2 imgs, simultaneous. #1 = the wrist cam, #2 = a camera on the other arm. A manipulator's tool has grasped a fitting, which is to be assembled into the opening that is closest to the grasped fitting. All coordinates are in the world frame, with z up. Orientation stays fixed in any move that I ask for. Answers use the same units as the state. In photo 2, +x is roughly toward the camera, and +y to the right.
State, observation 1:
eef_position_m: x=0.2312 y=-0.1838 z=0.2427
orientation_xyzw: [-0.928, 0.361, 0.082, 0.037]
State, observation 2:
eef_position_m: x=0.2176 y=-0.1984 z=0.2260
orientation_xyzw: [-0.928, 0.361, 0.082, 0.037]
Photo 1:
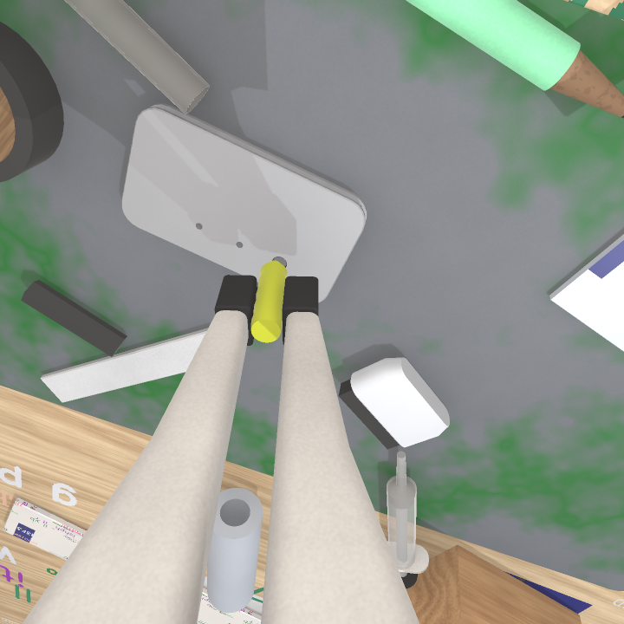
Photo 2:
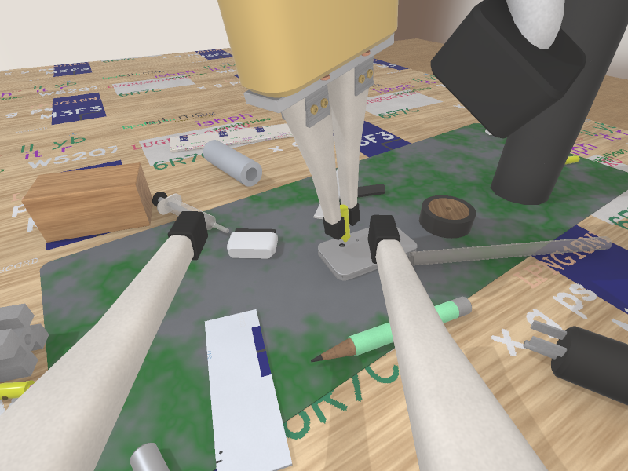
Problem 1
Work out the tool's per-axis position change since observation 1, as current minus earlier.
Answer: x=-0.0136 y=-0.0146 z=-0.0167

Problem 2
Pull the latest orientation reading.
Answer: [-0.928, 0.361, 0.082, 0.037]
